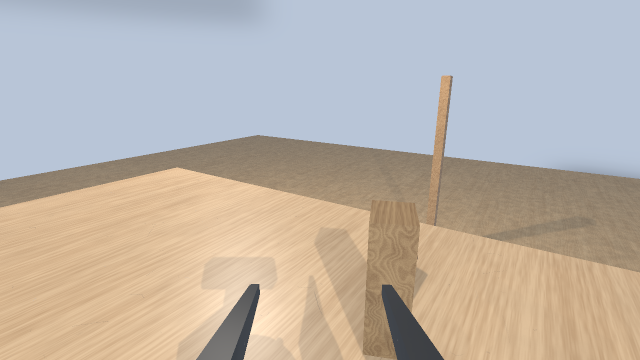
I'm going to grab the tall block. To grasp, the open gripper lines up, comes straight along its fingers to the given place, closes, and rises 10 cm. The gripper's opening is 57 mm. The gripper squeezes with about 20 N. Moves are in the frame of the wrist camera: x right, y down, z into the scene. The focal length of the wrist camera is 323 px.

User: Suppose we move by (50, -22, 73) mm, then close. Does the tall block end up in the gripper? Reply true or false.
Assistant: true

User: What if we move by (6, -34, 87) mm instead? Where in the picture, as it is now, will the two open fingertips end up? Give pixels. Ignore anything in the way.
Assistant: (289, 203) and (366, 203)

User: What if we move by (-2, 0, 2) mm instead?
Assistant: (255, 286) and (376, 287)
